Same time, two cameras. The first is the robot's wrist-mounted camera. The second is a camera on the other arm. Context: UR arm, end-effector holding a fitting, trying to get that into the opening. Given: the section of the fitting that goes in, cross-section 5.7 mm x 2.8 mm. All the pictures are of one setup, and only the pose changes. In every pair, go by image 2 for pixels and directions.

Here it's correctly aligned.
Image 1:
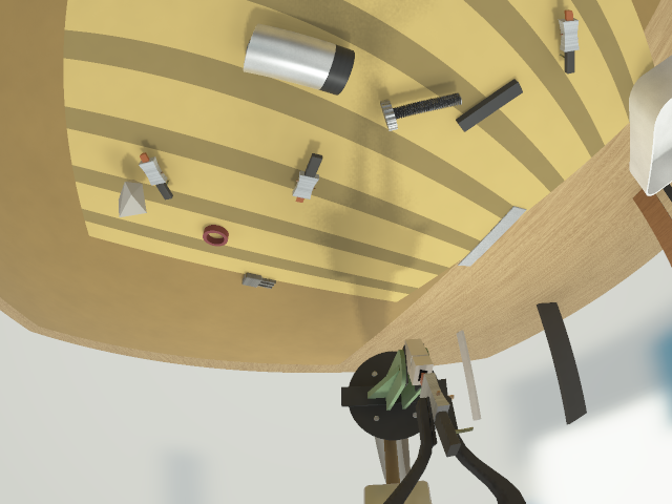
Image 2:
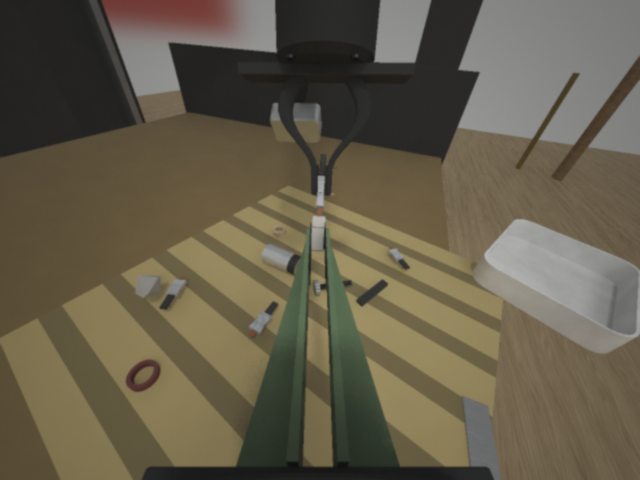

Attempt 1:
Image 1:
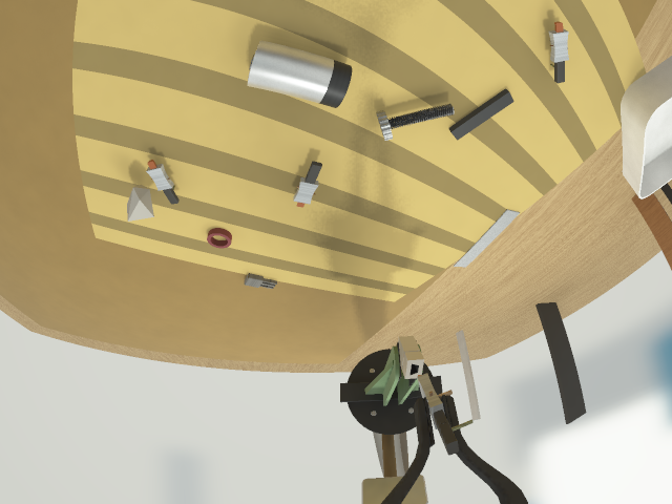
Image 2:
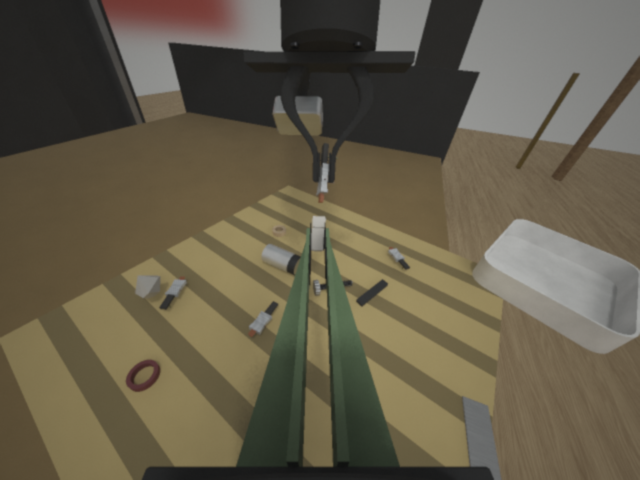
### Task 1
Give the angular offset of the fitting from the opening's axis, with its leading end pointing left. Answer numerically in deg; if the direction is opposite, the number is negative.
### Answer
1

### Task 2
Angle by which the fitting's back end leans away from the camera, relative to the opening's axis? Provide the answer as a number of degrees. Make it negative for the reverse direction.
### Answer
3

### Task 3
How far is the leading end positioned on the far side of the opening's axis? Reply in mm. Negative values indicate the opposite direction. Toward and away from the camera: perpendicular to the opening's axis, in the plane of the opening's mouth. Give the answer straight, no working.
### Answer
3.7

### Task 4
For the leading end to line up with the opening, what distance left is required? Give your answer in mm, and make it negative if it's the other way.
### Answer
0.3
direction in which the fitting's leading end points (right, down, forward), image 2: [-0.08, 0.99, -0.11]
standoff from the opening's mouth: 11.6 mm

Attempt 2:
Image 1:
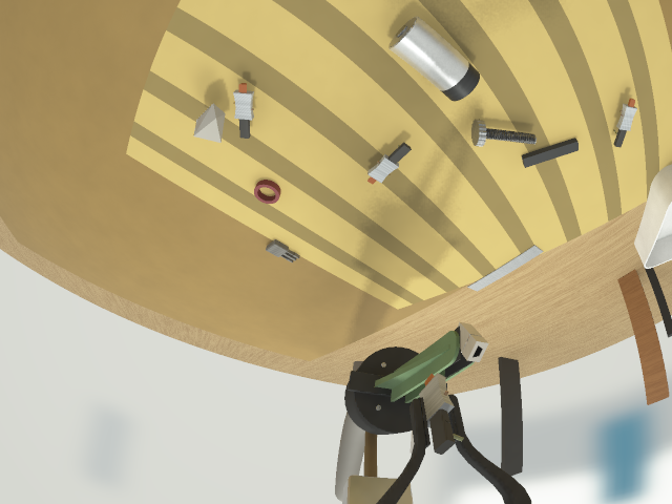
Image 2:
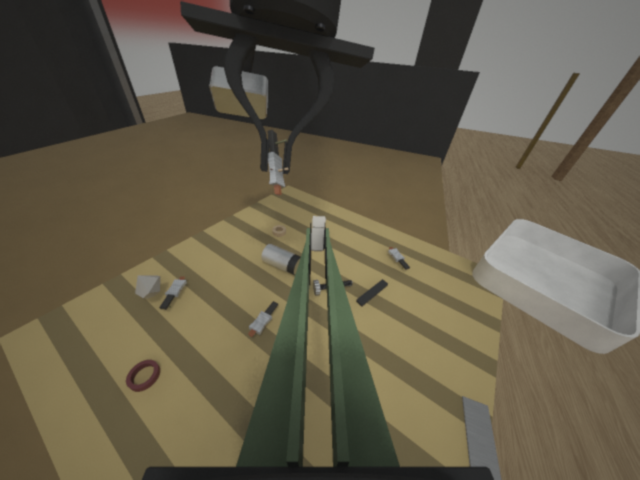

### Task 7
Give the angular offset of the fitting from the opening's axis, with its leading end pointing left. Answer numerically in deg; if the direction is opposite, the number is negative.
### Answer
-10

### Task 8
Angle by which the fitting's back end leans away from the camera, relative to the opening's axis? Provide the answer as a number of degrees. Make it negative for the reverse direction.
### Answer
2

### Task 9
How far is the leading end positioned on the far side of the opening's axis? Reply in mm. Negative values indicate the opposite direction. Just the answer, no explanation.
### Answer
-6.5

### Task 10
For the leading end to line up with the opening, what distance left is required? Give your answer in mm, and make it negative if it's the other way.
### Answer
-29.3
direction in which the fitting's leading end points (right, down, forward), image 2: [0.11, 0.99, -0.08]
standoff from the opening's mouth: 12.5 mm

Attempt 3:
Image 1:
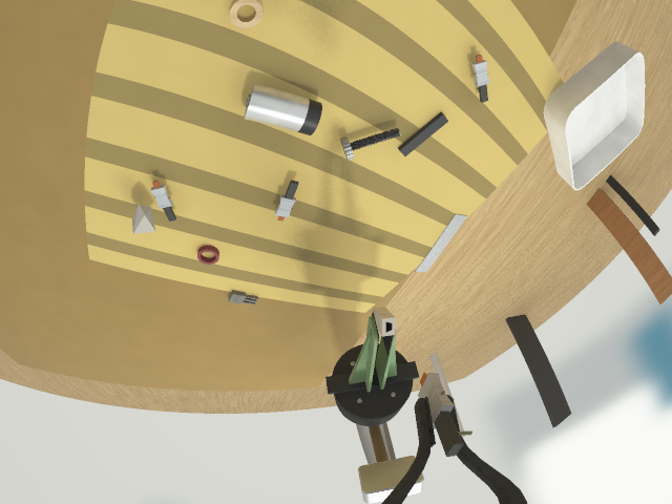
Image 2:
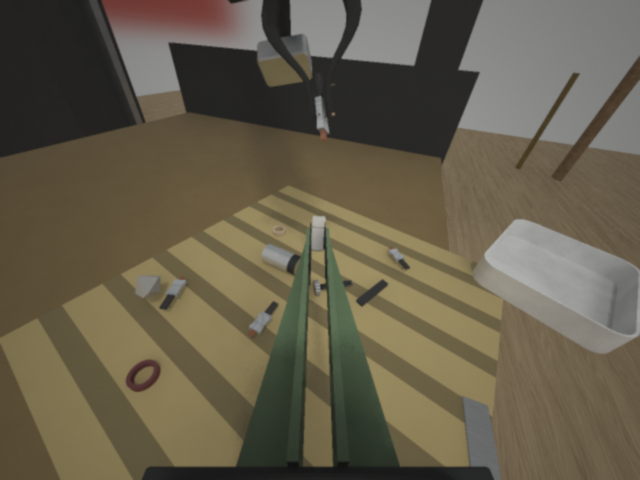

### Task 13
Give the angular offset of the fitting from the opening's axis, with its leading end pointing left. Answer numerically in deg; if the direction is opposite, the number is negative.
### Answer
-9

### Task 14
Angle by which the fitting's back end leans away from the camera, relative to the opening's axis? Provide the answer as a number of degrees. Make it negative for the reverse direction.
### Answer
-7

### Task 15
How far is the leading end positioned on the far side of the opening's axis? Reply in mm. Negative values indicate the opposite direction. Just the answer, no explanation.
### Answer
-4.1

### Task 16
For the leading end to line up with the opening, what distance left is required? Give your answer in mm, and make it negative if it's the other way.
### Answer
-0.5
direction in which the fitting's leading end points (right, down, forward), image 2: [0.08, 1.00, 0.05]
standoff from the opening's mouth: 54.6 mm

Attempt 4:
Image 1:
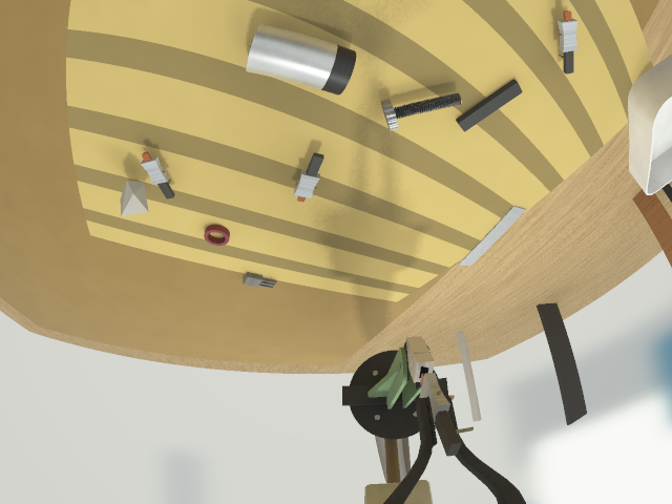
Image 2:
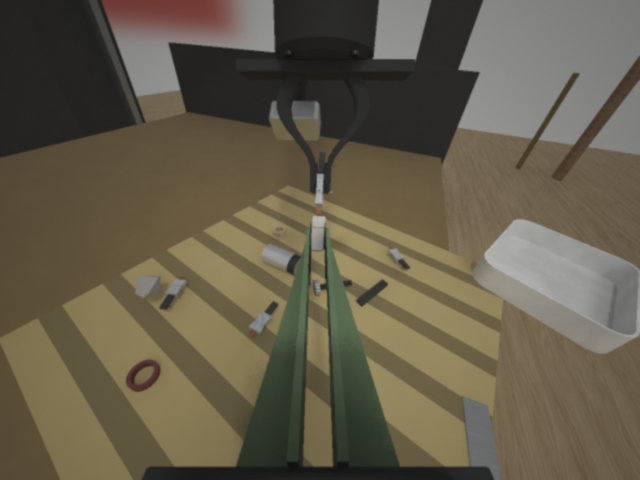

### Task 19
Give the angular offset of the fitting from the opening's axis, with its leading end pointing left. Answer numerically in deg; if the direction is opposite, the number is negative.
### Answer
0

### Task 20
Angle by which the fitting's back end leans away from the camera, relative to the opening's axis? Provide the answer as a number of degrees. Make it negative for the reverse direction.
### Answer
1

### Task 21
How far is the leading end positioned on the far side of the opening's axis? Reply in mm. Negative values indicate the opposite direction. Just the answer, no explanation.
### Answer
-1.0

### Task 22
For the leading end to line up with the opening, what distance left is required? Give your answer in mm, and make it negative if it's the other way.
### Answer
-0.8
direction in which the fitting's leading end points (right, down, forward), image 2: [-0.07, 0.99, -0.07]
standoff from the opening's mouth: 2.1 mm
